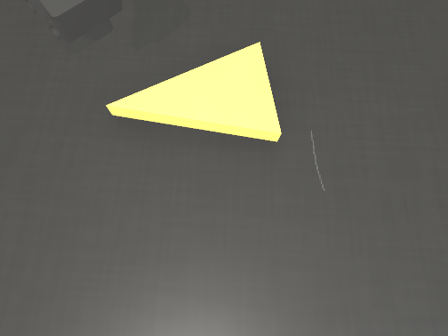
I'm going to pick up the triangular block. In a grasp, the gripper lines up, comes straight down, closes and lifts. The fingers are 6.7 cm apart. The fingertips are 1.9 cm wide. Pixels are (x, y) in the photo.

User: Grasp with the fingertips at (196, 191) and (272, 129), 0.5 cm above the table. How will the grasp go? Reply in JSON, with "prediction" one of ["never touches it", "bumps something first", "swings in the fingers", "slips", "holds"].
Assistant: {"prediction": "bumps something first"}
